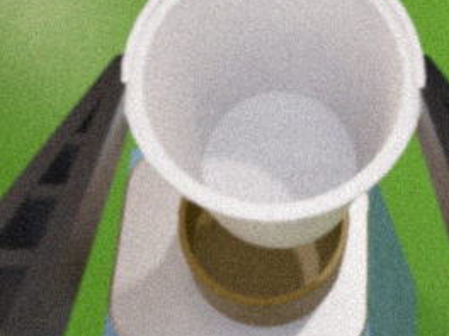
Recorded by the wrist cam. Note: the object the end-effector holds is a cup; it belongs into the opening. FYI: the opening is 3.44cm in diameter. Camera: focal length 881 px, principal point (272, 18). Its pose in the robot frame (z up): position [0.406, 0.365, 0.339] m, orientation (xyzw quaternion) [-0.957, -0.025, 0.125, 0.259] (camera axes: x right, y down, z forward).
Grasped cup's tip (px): (279, 165)
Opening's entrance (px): (263, 217)
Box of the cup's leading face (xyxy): [198, 89, 360, 247]
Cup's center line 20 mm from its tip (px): (277, 133)
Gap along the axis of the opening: 22.7 mm
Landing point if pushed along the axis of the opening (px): (279, 202)
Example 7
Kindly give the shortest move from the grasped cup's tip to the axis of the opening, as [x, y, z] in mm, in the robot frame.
[-3.0, -3.6, 0.7]
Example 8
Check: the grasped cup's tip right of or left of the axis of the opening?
Right
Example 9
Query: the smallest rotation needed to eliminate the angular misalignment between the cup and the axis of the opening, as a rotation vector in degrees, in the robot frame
[-5, 0, 1]
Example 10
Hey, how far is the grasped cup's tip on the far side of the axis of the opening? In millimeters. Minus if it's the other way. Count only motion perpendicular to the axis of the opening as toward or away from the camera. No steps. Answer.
3.1
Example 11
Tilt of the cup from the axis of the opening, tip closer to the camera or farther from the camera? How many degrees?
5° farther
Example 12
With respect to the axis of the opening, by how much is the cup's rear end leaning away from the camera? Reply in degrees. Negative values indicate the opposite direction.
-5
